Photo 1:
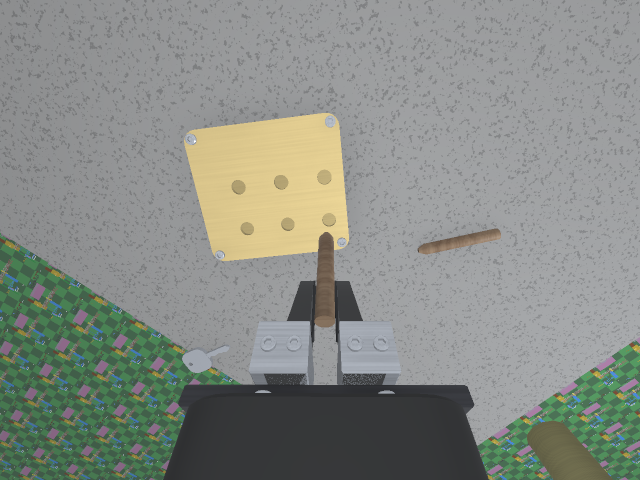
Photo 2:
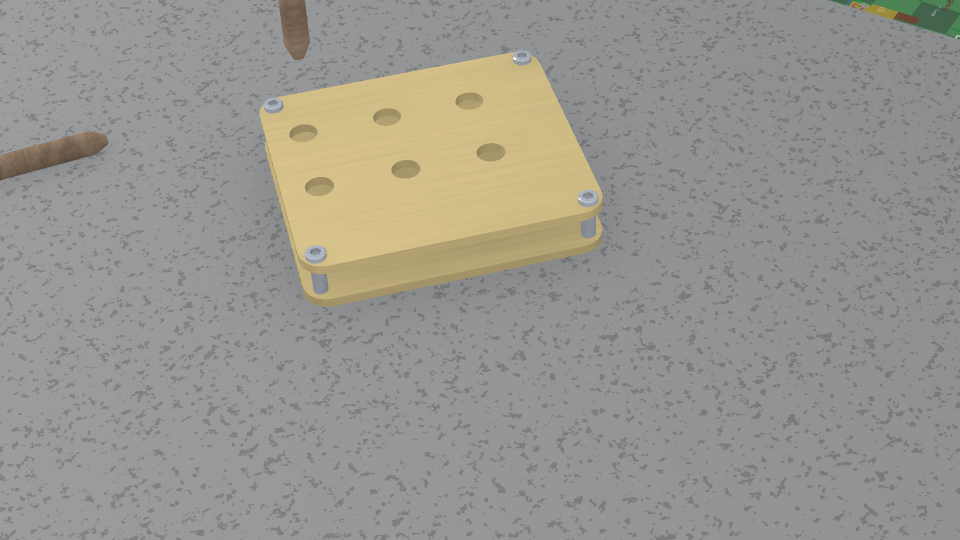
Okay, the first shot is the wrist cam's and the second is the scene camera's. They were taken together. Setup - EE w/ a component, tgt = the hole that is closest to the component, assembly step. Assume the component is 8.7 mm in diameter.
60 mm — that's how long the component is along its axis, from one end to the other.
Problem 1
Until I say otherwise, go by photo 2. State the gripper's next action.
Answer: Swing the component's back end 21.2 degrees toward the camera, pivoting on its tip. Move the component 2.0 mm left and 1.7 mm toward the camera. Then push it straight in.
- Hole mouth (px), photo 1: (329, 219)
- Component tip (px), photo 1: (326, 234)
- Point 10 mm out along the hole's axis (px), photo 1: (329, 223)
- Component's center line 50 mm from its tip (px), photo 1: (325, 301)
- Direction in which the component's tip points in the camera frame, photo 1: [0.02, -0.63, 0.77]
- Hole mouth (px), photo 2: (303, 133)
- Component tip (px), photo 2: (298, 58)
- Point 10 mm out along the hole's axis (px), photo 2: (300, 110)
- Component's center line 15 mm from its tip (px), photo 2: (293, 14)
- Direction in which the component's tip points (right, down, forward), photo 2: [0.08, 0.92, 0.37]
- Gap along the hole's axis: 30.4 mm
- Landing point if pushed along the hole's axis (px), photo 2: (308, 129)
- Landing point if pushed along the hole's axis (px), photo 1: (326, 222)
